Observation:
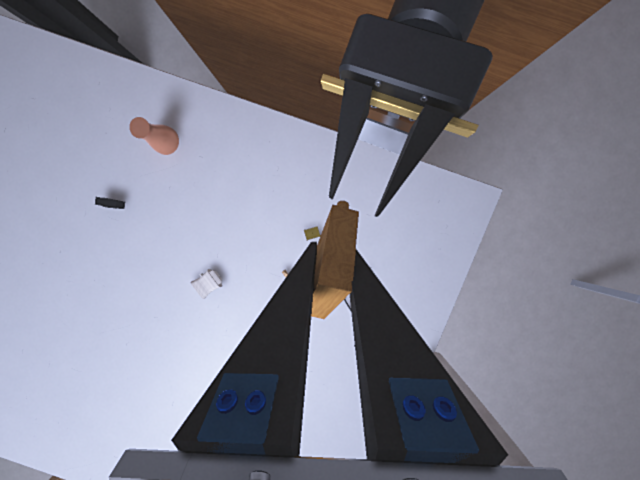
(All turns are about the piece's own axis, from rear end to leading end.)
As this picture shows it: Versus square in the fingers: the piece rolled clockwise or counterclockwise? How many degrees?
14 degrees clockwise
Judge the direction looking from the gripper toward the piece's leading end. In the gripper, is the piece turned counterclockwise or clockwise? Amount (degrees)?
14 degrees clockwise
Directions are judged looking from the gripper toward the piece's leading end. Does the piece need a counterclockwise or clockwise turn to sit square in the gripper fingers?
counterclockwise
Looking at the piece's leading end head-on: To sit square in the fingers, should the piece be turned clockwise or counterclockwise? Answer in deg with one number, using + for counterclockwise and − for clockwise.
-14
